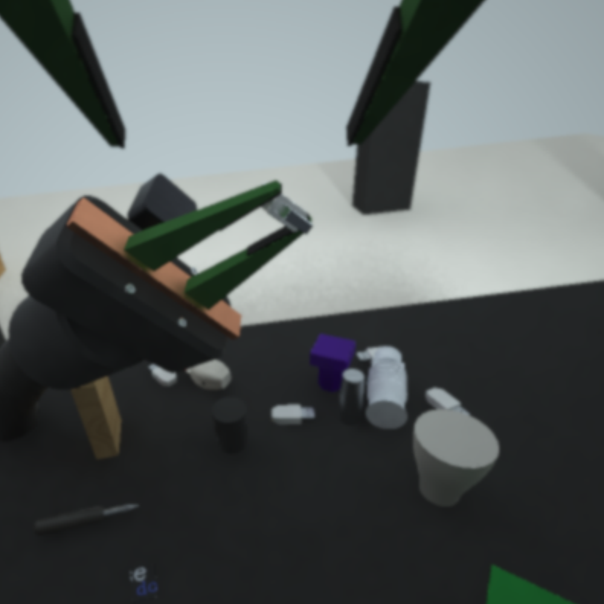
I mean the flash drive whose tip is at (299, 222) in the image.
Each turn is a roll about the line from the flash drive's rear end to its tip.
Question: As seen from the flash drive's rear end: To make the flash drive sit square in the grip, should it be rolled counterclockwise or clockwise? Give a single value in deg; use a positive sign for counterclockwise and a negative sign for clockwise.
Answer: 9

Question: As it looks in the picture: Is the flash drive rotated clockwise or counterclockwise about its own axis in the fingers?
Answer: counterclockwise

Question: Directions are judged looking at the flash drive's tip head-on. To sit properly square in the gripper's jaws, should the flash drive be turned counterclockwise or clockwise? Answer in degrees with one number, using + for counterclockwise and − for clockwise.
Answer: -9

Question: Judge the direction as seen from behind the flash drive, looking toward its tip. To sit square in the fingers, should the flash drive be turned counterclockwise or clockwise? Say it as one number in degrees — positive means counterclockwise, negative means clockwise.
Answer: 9
